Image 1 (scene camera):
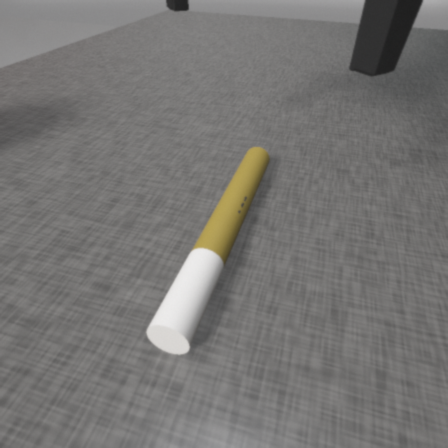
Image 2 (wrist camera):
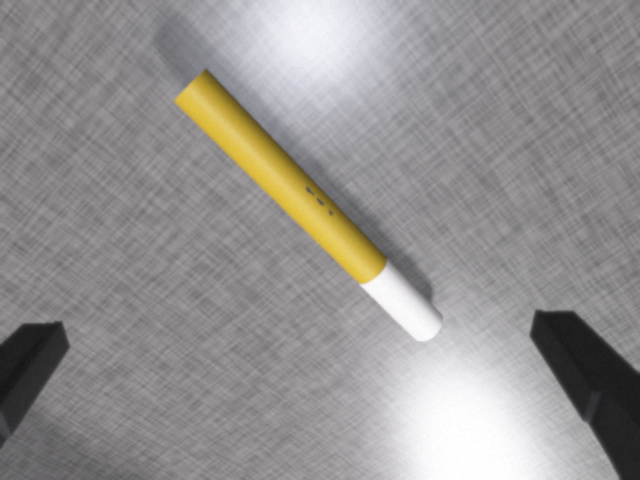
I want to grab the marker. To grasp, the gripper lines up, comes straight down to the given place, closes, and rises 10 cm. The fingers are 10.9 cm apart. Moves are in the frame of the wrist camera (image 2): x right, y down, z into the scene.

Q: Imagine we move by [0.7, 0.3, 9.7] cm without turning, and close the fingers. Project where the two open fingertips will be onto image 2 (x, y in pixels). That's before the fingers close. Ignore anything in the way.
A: [198, 296] and [449, 290]

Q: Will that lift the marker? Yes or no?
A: Yes

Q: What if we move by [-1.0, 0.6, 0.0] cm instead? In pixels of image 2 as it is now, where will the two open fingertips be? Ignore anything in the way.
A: [26, 361] and [490, 349]

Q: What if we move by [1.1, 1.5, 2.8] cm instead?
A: [154, 366] and [527, 357]

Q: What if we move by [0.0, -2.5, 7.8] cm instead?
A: [170, 230] and [445, 224]

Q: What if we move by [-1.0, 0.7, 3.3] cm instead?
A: [91, 336] and [452, 328]
